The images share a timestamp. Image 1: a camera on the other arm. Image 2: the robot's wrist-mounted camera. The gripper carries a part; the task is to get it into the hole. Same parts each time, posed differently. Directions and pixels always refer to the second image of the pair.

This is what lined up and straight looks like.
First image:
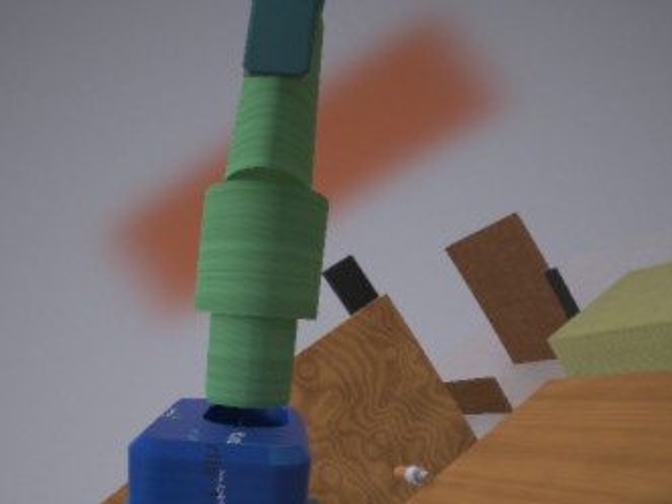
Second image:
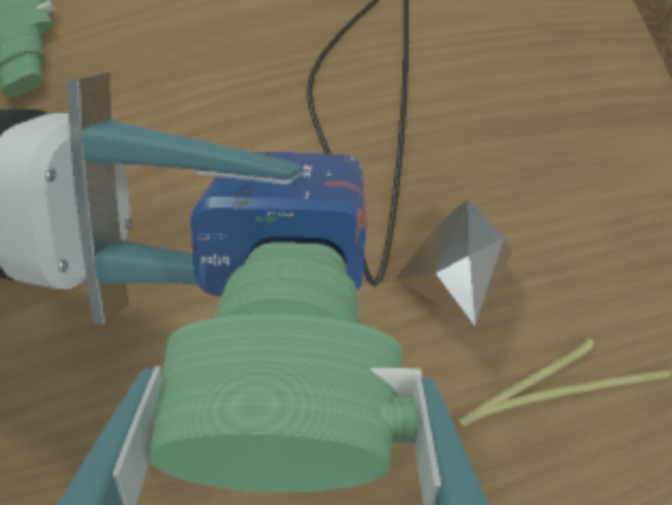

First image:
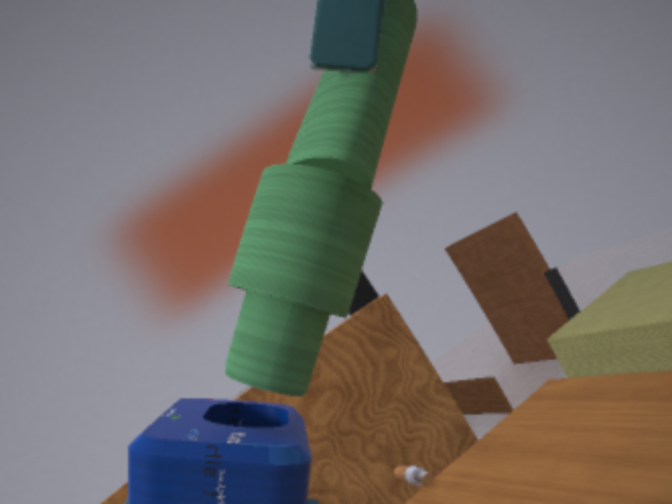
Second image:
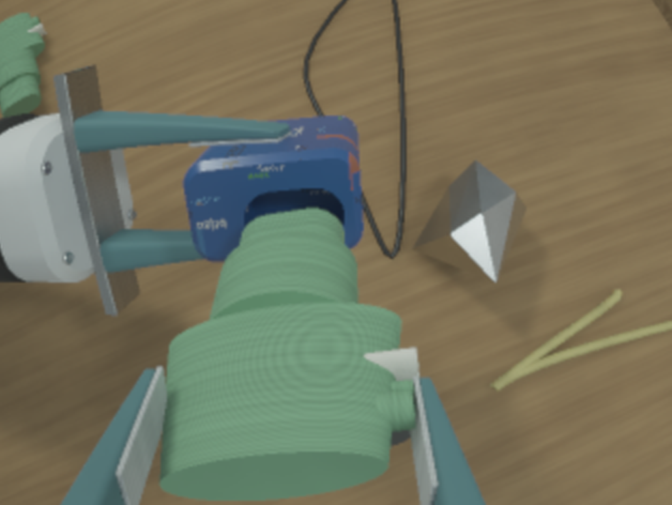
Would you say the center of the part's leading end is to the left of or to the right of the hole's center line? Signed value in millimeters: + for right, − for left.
0.9

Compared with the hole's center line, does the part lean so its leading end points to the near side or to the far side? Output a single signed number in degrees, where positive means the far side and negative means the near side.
-11

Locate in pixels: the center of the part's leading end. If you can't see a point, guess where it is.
[292, 236]

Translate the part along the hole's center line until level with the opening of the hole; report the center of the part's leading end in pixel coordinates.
[294, 227]

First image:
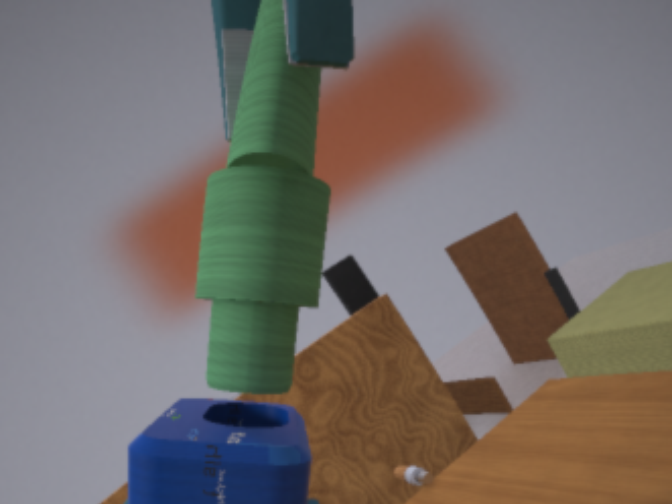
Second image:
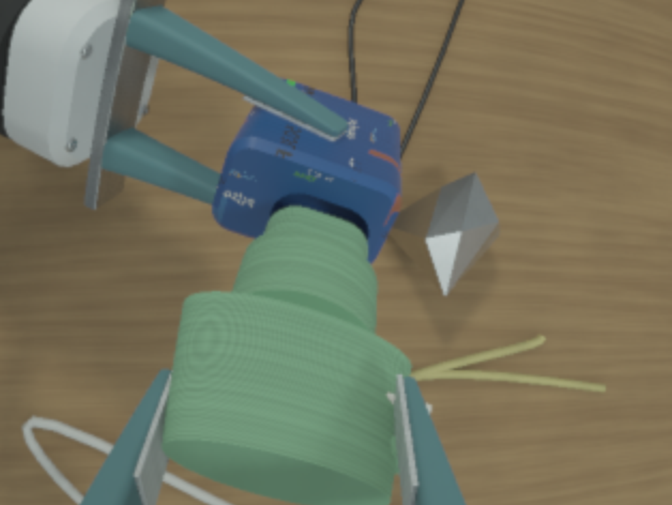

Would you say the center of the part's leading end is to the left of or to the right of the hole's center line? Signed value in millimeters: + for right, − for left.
0.1

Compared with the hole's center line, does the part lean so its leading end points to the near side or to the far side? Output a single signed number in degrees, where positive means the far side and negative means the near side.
0

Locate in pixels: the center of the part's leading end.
[317, 238]

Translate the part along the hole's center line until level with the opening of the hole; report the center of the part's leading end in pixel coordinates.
[319, 226]

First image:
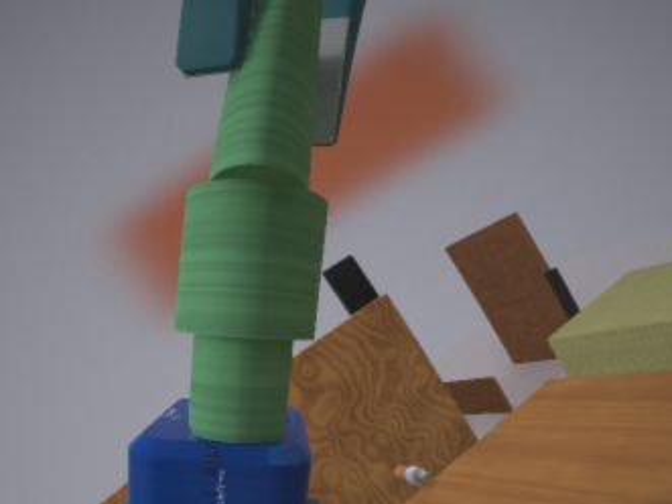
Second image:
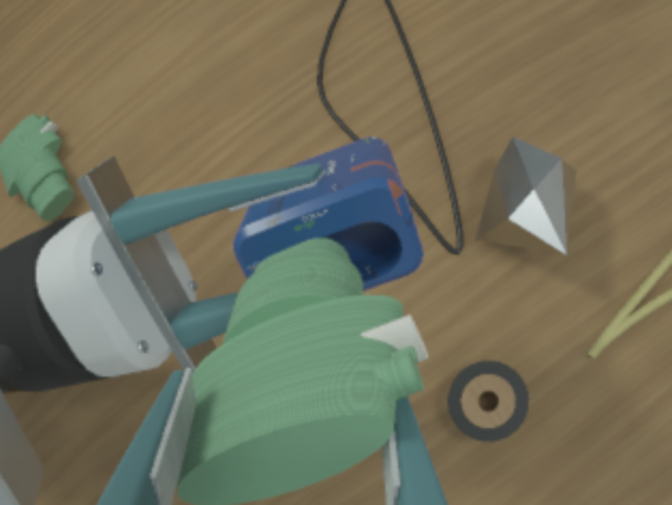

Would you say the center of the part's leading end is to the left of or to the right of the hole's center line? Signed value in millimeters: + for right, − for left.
-14.2

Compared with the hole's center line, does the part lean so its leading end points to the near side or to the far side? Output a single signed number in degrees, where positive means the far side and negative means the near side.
0

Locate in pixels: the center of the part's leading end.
[301, 272]

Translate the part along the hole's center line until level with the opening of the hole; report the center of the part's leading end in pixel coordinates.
[301, 271]
